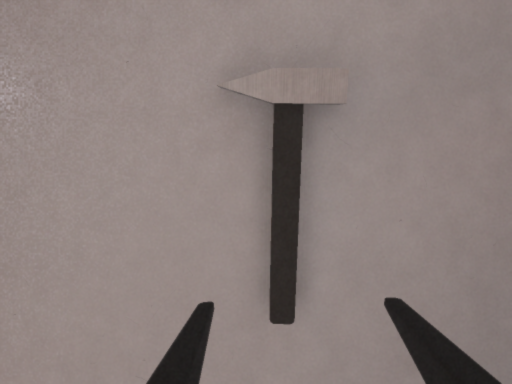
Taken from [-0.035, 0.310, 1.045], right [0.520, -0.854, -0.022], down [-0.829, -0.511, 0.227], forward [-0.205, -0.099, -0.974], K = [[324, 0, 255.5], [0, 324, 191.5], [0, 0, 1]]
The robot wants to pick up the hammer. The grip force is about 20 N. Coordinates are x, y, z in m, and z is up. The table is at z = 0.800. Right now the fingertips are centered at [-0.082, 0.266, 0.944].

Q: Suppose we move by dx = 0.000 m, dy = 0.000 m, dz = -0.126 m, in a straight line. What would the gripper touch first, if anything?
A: Nothing

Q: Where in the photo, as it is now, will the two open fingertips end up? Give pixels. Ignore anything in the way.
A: [239, 207] and [321, 205]

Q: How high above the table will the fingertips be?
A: 0.018 m

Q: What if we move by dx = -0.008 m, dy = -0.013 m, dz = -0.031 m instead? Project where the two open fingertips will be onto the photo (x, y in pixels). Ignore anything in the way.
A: [241, 295] and [372, 292]

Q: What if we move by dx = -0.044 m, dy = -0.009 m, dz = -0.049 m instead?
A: [202, 323] and [313, 321]

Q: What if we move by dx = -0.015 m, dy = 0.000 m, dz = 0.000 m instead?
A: [193, 337] and [358, 334]

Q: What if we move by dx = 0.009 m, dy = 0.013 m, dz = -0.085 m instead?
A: [223, 203] and [322, 200]

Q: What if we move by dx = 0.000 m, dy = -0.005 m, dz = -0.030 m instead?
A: [233, 272] and [367, 269]

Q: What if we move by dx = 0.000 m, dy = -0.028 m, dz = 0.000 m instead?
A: [281, 343] and [448, 340]

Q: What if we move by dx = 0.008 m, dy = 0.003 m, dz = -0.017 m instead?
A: [224, 263] and [374, 259]
